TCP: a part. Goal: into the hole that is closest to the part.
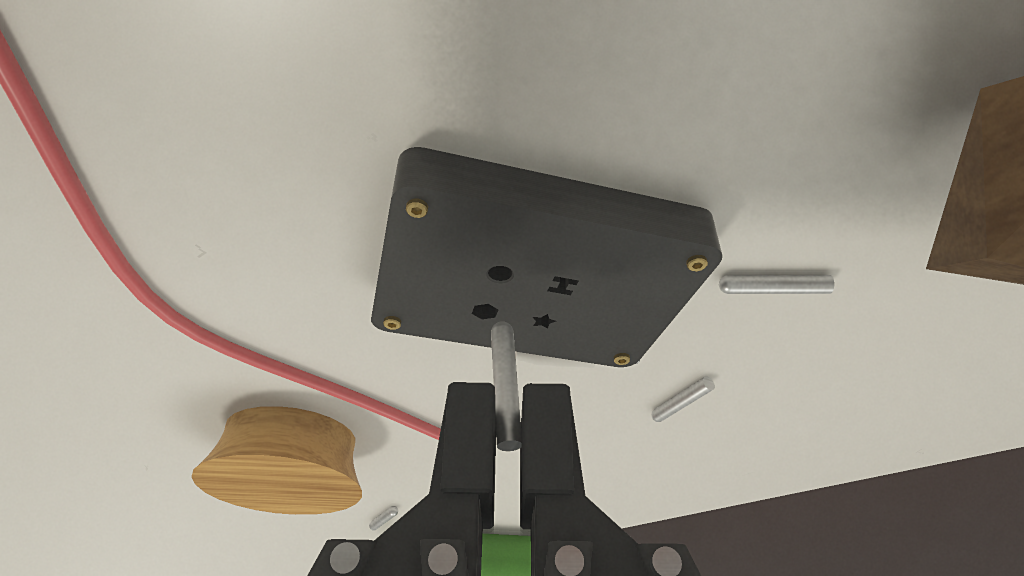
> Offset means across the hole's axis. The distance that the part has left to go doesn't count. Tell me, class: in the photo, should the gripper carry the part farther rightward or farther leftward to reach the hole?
It should carry it farther leftward.
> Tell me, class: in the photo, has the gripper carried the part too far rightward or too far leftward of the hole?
It has carried it too far rightward.
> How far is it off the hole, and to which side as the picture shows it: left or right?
1 mm to the right
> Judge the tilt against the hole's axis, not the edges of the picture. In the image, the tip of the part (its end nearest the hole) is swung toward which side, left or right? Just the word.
left
